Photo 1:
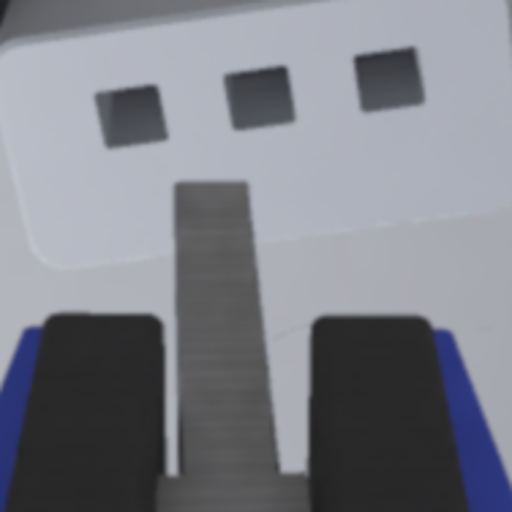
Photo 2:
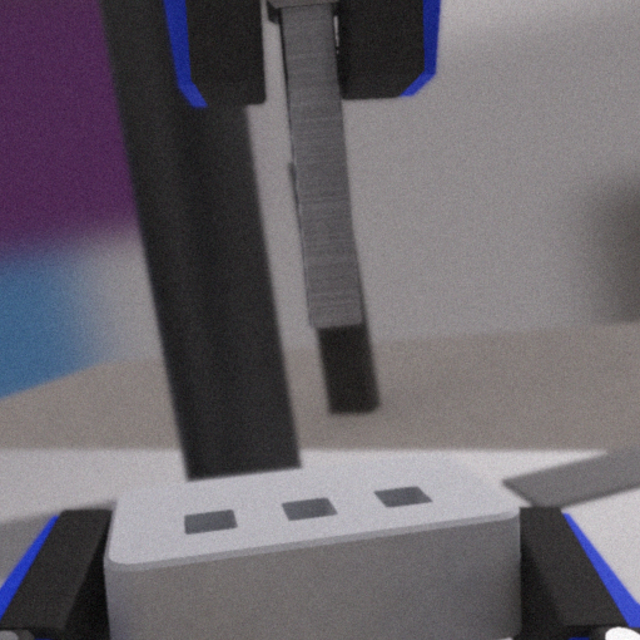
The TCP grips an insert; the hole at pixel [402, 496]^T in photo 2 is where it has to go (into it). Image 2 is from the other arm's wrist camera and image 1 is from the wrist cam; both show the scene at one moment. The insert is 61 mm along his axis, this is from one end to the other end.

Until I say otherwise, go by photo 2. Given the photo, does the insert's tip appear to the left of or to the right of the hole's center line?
Left
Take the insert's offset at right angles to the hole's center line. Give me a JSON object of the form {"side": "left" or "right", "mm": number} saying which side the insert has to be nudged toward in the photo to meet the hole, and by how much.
{"side": "right", "mm": 9}
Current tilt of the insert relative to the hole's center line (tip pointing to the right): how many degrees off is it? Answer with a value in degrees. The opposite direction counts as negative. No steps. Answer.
2
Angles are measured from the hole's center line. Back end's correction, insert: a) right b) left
a
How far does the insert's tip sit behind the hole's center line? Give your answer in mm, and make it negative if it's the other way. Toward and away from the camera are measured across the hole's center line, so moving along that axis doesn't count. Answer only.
-6
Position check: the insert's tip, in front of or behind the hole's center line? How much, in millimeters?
In front, 6 mm
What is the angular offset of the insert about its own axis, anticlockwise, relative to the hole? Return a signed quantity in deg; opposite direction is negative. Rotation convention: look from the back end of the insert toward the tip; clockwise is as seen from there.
-9
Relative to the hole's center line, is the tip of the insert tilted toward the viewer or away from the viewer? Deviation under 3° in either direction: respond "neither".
neither
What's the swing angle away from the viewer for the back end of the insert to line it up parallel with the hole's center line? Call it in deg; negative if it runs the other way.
2
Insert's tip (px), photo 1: x=210, y=214
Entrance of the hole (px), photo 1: x=131, y=116
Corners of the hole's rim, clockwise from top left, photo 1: x=92, y=92, x=158, y=83, x=169, y=140, x=105, y=149
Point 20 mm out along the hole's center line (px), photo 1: x=119, y=211
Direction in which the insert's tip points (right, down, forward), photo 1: [-0.04, -0.33, 0.94]
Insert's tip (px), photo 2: x=334, y=322
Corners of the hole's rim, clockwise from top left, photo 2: x=372, y=491, x=416, y=485, x=434, y=502, x=386, y=508
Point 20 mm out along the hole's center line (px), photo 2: x=397, y=369
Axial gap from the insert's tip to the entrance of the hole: 28 mm
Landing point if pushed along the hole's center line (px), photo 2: x=344, y=512
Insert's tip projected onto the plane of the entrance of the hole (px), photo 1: x=214, y=79
